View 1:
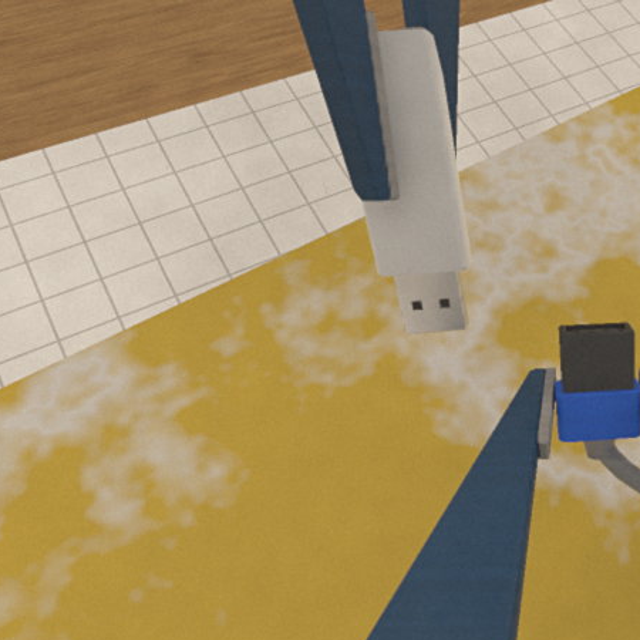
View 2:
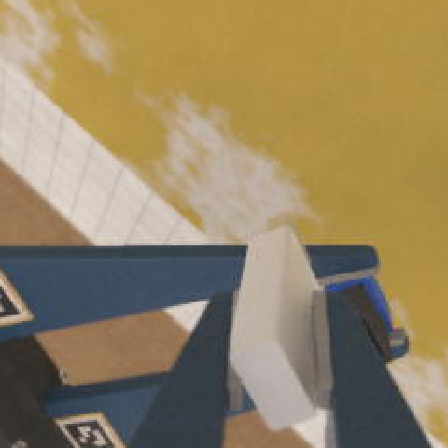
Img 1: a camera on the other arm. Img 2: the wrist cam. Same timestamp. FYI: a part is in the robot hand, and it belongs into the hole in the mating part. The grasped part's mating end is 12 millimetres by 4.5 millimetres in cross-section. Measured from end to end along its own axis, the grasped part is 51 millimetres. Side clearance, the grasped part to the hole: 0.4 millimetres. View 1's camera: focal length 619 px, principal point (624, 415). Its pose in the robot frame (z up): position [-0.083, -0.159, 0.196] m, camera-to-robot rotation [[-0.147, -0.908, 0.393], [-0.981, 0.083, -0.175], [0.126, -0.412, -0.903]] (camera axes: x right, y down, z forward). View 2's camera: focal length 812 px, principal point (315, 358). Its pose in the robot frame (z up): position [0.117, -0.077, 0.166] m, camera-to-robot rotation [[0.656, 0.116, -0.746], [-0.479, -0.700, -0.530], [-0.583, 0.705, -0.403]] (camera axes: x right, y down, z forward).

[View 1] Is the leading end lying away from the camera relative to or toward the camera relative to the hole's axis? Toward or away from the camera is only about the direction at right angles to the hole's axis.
toward

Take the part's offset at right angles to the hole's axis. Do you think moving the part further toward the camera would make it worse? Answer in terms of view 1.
Yes

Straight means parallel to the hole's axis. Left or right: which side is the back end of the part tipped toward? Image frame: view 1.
Left

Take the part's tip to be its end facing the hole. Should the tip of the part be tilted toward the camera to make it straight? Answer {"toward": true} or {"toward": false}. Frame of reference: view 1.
{"toward": true}

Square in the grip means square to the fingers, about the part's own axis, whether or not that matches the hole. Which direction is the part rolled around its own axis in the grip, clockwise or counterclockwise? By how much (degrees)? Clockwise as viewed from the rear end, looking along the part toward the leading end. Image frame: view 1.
24° counterclockwise
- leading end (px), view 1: (438, 329)
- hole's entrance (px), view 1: (595, 327)
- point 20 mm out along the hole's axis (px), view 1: (592, 230)
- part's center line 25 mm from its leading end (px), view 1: (413, 198)
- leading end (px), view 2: (289, 239)
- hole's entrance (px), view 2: (364, 344)
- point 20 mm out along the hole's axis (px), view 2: (372, 399)
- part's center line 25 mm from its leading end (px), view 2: (283, 301)
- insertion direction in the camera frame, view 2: [-0.04, -0.59, 0.81]
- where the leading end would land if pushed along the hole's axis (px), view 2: (289, 235)
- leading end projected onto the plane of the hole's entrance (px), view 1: (439, 338)

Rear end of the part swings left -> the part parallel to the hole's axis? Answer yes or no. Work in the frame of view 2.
no

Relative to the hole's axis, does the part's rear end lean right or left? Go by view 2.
left

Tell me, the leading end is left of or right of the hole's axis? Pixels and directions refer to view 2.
left

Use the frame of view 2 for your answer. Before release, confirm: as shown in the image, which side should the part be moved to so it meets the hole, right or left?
Right
